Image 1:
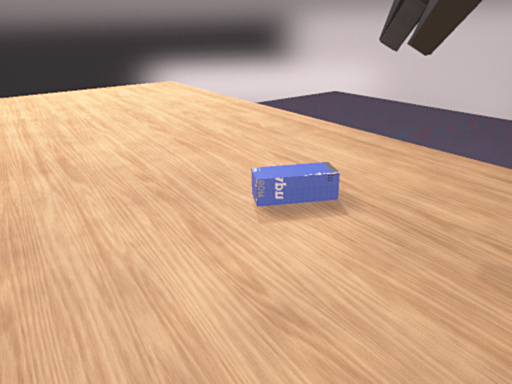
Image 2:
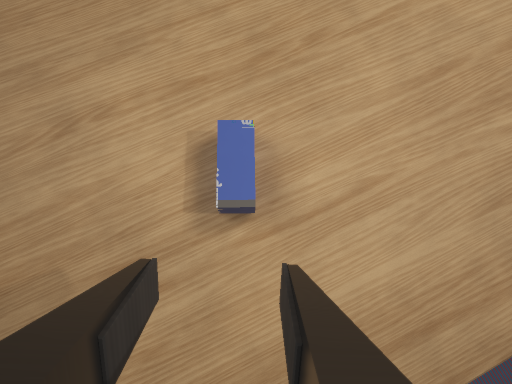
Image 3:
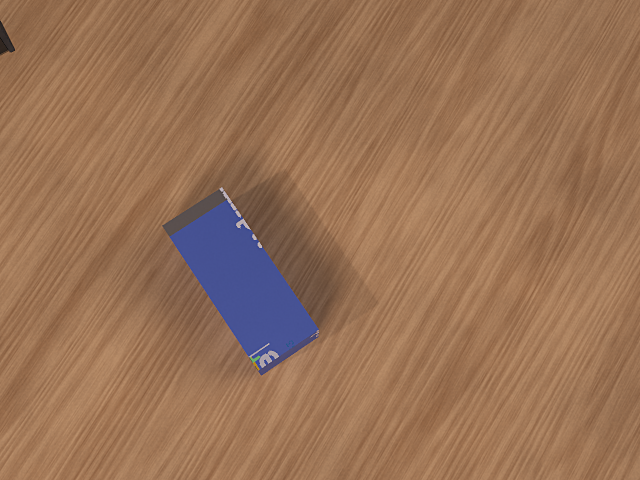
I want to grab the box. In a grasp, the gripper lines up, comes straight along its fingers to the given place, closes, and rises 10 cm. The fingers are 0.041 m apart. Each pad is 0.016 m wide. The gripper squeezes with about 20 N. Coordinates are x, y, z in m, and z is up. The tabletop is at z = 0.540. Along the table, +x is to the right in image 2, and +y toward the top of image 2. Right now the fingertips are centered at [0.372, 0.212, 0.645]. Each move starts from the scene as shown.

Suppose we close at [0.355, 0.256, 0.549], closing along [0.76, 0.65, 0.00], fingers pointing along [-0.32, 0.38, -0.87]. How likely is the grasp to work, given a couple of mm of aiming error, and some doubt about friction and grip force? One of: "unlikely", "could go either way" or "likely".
unlikely

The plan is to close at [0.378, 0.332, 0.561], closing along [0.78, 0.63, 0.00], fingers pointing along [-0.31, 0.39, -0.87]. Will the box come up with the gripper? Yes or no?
No

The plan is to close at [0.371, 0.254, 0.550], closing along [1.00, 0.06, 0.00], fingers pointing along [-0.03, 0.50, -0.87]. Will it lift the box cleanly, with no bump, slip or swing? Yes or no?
Yes

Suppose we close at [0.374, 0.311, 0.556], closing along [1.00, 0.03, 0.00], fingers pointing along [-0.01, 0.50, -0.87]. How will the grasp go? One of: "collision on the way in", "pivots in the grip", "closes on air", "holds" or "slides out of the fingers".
holds

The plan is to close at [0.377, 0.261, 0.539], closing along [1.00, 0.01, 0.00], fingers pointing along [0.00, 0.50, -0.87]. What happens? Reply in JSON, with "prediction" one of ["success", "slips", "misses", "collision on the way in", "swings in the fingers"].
{"prediction": "collision on the way in"}

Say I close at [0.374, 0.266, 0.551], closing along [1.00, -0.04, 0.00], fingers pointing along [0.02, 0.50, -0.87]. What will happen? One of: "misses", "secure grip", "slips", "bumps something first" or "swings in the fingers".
secure grip

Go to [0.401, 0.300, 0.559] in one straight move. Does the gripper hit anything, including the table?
Yes.

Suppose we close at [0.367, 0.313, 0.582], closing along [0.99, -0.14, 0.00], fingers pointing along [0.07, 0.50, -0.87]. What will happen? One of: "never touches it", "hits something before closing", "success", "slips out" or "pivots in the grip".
never touches it

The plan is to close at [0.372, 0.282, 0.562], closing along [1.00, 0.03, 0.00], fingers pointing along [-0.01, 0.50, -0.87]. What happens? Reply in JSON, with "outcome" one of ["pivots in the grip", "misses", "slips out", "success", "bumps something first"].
{"outcome": "success"}

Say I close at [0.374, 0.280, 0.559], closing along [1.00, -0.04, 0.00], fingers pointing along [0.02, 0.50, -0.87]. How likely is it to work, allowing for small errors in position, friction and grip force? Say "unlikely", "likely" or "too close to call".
likely

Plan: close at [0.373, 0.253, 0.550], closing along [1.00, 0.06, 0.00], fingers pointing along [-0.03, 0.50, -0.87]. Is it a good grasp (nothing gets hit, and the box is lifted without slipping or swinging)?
Yes
